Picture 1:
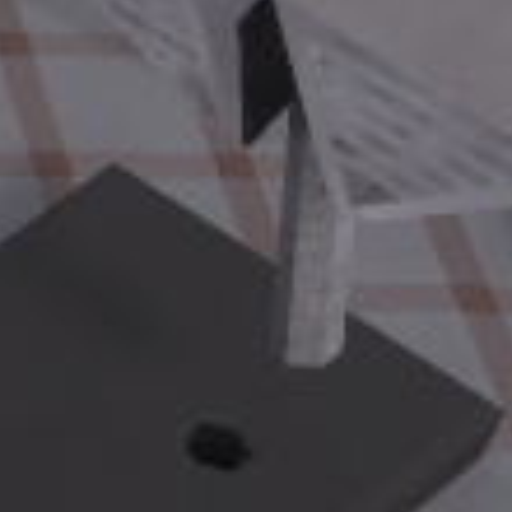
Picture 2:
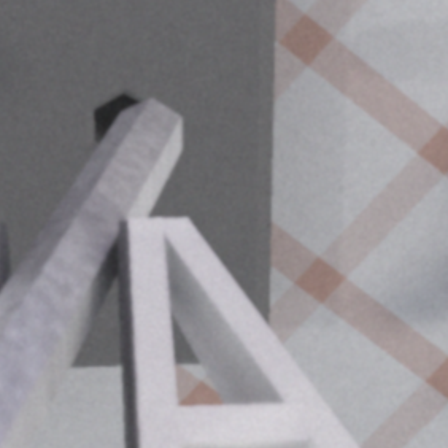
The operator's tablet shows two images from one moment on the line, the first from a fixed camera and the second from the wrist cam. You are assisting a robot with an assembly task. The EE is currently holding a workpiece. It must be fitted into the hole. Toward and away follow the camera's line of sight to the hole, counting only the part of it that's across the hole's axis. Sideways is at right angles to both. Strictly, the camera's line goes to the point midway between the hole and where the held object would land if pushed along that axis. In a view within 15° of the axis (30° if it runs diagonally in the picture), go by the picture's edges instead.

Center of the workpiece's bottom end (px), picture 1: (305, 352)
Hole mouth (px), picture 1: (218, 441)
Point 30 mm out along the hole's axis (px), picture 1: (332, 203)
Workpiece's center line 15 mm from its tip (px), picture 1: (318, 209)
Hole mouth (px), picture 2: (124, 127)
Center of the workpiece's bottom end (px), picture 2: (152, 129)
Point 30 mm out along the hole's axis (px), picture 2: (139, 298)
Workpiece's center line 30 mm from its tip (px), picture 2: (39, 321)
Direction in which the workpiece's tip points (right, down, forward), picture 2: [0.26, -0.29, 0.92]
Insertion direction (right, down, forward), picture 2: [-0.02, -0.29, 0.96]
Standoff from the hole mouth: 10.6 mm
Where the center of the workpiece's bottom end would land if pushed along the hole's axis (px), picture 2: (145, 83)
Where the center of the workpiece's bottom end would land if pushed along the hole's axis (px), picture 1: (265, 432)
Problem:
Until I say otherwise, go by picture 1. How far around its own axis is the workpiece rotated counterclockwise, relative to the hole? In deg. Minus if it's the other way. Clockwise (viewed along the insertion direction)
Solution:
0
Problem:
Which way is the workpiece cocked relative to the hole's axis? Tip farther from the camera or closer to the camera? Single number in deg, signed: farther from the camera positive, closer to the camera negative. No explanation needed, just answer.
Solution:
-5
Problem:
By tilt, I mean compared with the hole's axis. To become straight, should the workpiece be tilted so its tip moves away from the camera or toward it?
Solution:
It should be tilted so its tip moves away from the camera.
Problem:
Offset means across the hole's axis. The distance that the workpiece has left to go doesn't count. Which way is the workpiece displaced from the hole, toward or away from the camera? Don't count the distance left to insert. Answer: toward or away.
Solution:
away
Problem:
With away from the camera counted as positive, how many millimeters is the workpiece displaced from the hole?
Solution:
3.3 mm
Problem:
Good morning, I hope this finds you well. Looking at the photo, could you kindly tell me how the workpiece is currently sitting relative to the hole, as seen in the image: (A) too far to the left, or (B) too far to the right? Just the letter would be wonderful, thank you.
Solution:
B
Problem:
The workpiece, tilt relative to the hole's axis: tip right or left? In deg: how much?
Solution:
Right, 15°
